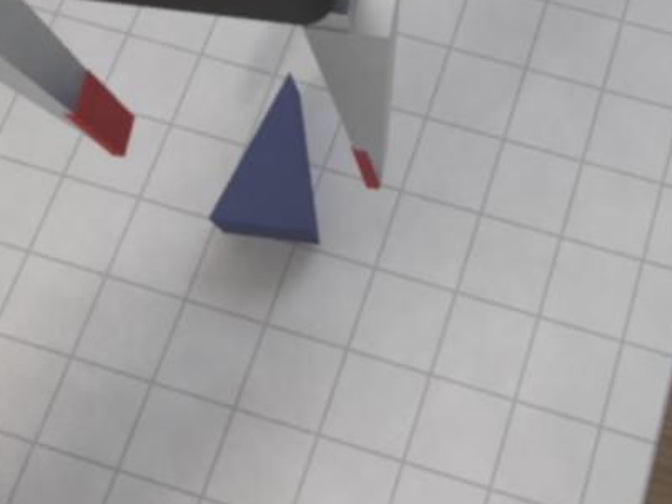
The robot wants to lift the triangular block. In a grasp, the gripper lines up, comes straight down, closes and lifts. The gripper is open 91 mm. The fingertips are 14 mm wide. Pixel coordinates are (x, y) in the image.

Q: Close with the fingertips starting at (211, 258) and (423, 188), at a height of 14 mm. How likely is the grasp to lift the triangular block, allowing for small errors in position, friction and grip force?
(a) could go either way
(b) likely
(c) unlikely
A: a
